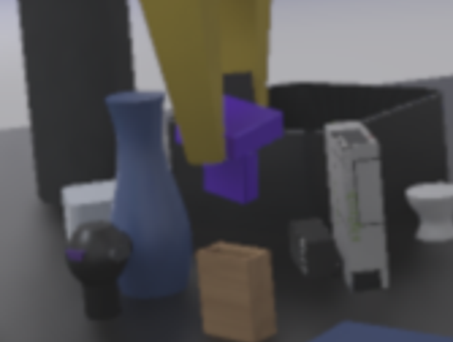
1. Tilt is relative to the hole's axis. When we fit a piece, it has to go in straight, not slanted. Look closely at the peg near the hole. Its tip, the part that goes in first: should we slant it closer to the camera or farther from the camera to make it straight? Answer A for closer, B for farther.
A
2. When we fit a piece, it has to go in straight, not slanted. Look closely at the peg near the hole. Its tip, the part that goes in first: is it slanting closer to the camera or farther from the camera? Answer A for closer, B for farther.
B
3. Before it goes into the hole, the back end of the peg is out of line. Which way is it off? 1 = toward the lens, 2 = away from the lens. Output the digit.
1
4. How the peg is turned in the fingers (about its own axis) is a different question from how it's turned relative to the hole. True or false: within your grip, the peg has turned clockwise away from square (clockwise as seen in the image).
True
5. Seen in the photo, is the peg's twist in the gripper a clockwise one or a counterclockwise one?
It's a clockwise twist.
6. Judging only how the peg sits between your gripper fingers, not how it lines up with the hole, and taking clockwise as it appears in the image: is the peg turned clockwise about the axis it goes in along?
Yes
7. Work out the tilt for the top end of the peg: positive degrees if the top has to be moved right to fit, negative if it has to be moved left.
-3°
